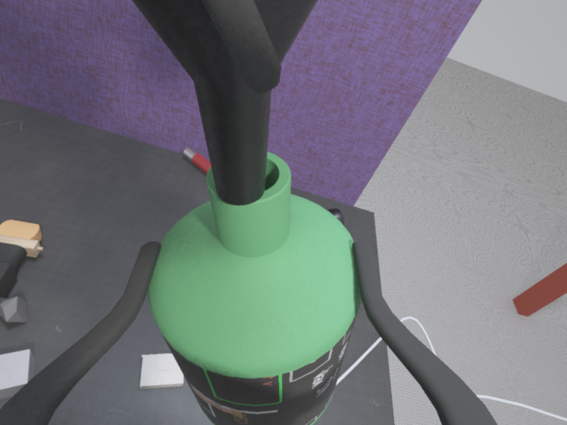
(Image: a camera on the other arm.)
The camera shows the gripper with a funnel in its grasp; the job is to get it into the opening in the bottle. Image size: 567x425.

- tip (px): (240, 188)
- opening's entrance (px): (248, 173)
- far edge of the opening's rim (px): (246, 155)
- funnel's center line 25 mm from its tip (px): (233, 78)
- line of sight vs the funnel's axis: 48 degrees
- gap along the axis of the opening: 0.7 mm
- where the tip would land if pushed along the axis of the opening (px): (240, 190)
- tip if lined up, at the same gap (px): (248, 171)
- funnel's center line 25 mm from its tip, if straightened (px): (228, 78)
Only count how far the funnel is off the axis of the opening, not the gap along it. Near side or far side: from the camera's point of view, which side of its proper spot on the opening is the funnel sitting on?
Near side
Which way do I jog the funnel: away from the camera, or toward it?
away
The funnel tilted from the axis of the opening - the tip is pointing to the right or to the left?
left
